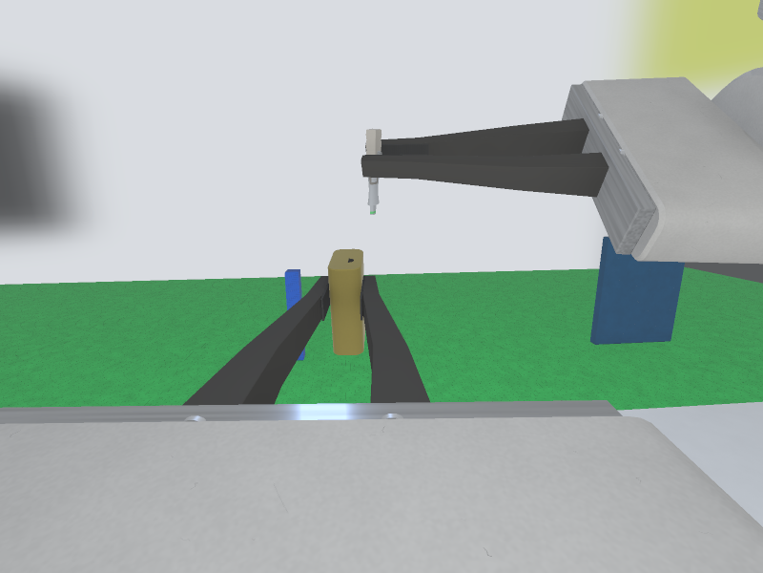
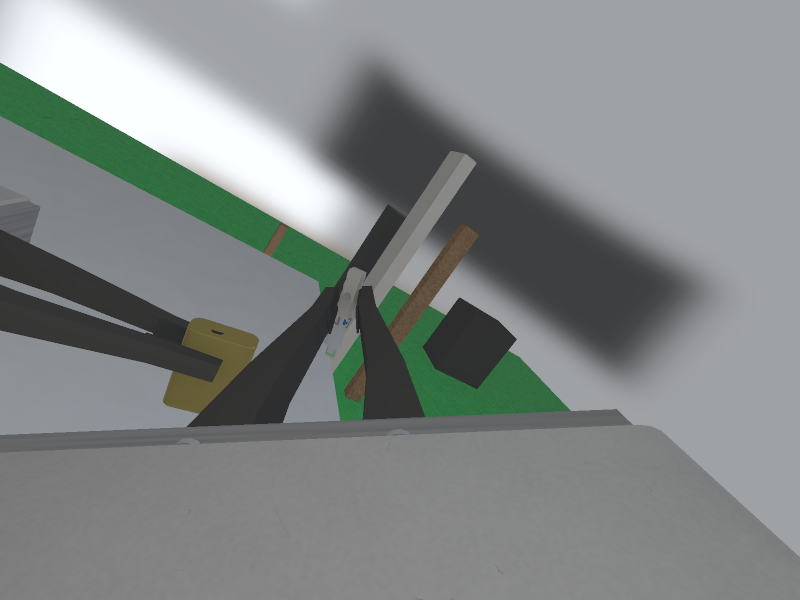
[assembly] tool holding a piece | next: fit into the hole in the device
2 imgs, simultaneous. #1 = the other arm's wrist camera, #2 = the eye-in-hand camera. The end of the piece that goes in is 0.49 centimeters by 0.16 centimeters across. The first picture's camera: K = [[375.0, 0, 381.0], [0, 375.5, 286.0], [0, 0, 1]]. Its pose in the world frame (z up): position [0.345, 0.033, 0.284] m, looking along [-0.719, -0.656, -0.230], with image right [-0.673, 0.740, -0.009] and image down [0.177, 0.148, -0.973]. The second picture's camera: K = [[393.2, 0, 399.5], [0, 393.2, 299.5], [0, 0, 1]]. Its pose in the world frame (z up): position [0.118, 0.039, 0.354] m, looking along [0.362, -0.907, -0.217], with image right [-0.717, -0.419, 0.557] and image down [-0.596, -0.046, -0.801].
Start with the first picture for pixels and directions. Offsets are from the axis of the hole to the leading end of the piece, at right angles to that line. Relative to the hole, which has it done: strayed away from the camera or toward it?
away

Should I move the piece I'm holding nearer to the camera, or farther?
I should move it nearer.

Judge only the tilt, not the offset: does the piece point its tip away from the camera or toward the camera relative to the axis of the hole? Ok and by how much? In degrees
away, 6°

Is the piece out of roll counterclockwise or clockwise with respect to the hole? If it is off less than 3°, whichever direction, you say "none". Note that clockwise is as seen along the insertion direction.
clockwise

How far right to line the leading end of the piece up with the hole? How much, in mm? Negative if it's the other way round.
-11.7

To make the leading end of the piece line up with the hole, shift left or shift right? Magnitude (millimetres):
left, 11.7 mm

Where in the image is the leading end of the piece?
(373, 214)

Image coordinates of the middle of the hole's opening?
(350, 260)

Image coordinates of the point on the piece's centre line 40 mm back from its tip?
(373, 136)

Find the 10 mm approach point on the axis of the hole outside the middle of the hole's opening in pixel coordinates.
(350, 238)

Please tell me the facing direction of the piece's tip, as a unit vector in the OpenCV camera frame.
[-0.02, 0.89, 0.46]

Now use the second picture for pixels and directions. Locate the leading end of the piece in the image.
(328, 356)

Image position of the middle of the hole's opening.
(217, 332)

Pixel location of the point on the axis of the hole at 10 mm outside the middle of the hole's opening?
(223, 313)

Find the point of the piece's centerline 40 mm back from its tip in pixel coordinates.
(355, 277)

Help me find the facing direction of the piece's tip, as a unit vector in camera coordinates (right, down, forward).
[-0.34, 0.88, 0.32]

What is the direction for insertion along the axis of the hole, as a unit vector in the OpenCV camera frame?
[-0.43, 0.86, 0.27]

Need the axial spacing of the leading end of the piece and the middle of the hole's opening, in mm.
10.7 mm

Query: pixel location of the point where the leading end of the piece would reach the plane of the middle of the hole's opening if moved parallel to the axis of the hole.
(320, 374)

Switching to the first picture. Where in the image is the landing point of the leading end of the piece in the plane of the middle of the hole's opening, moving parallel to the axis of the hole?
(373, 233)
